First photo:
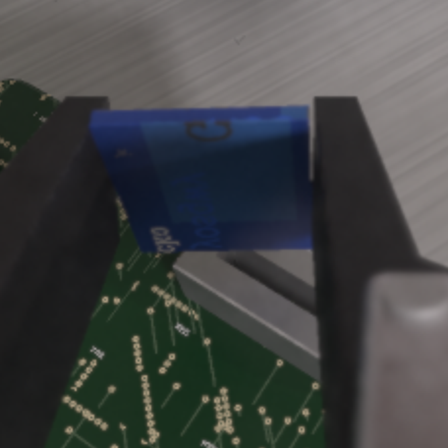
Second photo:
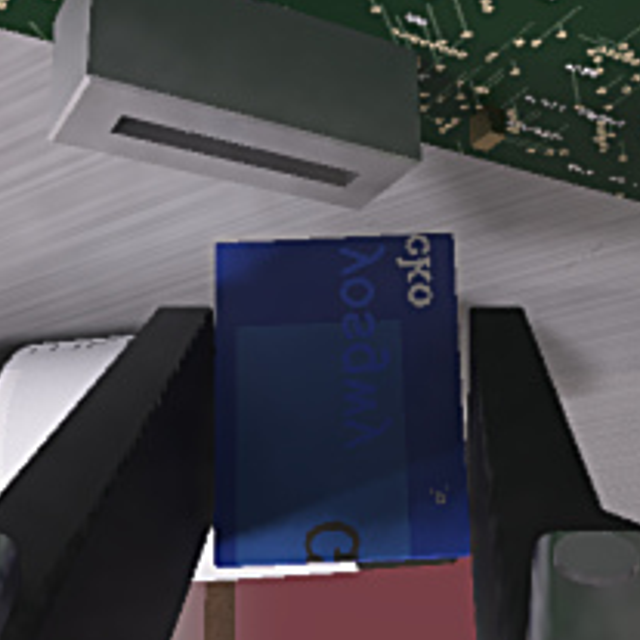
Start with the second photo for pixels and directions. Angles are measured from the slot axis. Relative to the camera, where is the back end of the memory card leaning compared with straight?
Away from the camera
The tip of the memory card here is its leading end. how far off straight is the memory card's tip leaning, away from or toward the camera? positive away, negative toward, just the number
-3.9°
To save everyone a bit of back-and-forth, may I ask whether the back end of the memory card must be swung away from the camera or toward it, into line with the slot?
Toward
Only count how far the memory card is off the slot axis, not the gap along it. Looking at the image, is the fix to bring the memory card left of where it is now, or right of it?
The fix is to bring it left.
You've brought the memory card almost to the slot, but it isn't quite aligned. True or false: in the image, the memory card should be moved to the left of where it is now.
True
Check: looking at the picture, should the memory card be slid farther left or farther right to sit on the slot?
Farther left
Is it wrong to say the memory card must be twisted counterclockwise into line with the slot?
Yes
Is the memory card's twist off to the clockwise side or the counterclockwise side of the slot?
counterclockwise
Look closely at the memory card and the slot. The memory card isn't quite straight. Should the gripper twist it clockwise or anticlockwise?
clockwise
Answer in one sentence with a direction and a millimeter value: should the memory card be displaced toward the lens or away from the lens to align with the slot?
It should be displaced 2.7 mm toward the lens.
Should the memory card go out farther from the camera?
No
